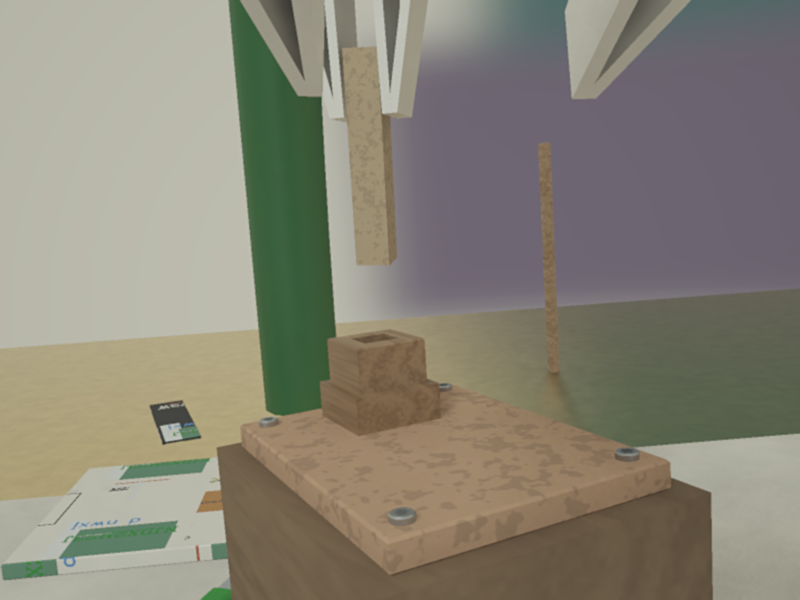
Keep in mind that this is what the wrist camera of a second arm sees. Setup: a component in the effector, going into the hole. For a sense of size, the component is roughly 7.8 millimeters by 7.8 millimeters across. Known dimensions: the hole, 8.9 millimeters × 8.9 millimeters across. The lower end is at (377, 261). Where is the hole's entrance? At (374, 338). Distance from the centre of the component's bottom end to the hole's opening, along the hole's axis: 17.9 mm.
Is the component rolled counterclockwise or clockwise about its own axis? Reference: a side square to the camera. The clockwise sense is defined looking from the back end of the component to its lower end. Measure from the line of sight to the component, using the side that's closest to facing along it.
Clockwise
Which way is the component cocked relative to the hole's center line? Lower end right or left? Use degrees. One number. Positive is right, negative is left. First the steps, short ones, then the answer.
Lower end at (377, 261)
30 mm back along its center line: (369, 130)
If it were straight, that would be at (367, 130)
The difference has a component of 1.6 px right
At about 4.44 px/mm, that's 1.6 / 4.44 = 0.4 mm
Its back end leans asin(0.4 / 30) = 1° that way, so its lower end points left
Final answer: -1
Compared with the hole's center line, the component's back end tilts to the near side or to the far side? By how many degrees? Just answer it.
9 degrees to the near side
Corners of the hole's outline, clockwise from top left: (349, 338), (383, 333), (400, 337), (365, 343)
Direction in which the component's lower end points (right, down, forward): [0.05, 0.96, 0.29]
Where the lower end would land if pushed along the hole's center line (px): (382, 336)
